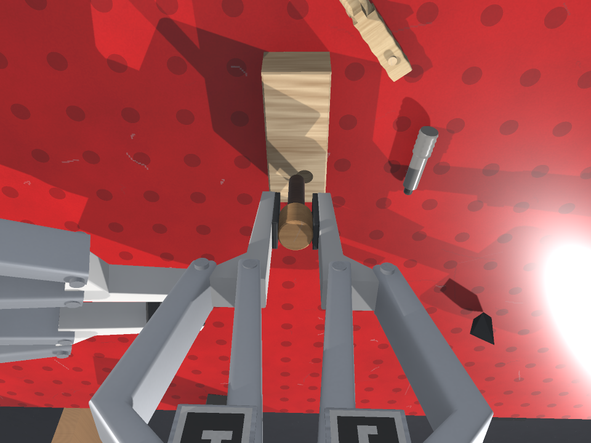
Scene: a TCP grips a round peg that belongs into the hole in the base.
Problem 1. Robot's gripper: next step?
Swing the round peg's rear end 14.0 deg to the far side, pivoting on its tip. Move the round peg 4 mm right and 2 mm to the near side. Then slide it straight in.
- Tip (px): (296, 181)
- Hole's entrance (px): (304, 176)
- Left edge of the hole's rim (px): (295, 176)
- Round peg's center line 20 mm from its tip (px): (296, 202)
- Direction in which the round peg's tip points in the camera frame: [0.01, -0.52, 0.86]
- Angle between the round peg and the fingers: 0.0 deg

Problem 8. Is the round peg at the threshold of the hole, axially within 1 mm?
Yes
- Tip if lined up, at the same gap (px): (304, 178)
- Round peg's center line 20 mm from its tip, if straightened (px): (296, 211)
